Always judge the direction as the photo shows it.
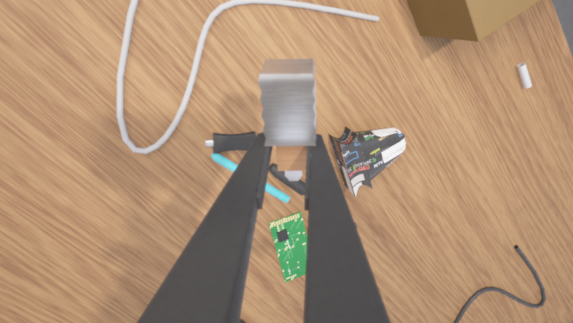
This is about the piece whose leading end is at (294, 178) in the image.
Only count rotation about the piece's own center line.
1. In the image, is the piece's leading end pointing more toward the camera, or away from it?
Away
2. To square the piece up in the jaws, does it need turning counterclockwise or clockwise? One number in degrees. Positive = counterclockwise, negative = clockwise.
0
